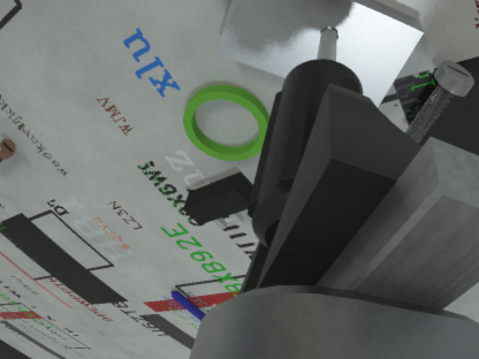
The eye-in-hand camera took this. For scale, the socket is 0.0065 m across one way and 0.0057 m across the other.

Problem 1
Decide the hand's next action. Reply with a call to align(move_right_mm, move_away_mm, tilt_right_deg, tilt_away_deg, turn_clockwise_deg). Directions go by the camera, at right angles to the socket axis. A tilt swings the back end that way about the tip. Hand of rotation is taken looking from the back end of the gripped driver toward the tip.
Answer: align(0.1, 0.0, 0, 0, 0)
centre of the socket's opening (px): (329, 35)
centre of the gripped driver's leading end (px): (329, 35)
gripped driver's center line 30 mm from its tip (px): (324, 79)
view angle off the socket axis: 26 degrees
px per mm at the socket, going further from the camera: 2.5
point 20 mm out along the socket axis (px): (326, 62)

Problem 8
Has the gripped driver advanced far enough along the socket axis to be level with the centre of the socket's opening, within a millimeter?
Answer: yes
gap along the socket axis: 0.2 mm
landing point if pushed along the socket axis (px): (329, 34)
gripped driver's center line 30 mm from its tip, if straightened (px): (323, 79)
